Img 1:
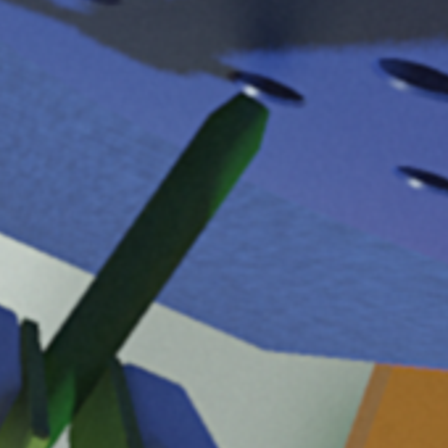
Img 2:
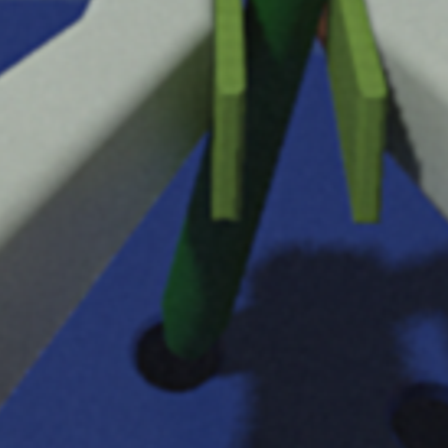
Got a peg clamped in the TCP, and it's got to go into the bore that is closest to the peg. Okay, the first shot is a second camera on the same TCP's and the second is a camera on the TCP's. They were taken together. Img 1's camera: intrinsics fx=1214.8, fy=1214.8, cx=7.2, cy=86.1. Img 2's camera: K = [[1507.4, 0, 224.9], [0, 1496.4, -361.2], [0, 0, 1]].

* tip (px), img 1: (255, 101)
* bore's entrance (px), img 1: (266, 89)
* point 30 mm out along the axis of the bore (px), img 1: (158, 362)
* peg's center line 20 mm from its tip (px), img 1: (143, 261)
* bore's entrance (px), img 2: (177, 350)
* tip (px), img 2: (186, 341)
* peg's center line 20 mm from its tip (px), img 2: (238, 163)
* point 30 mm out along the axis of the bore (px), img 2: (183, 102)
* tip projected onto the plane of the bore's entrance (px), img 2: (186, 355)
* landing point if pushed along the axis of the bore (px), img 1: (261, 85)
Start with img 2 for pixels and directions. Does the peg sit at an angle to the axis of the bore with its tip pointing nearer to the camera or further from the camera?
nearer
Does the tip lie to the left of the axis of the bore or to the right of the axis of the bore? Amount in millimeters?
1 mm right
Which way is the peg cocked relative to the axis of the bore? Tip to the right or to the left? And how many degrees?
11 degrees left
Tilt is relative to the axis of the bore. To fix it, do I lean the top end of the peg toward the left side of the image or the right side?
Left side
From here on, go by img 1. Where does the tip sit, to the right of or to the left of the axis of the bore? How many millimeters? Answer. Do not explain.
1 mm left
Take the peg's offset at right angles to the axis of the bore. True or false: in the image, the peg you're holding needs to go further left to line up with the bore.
False
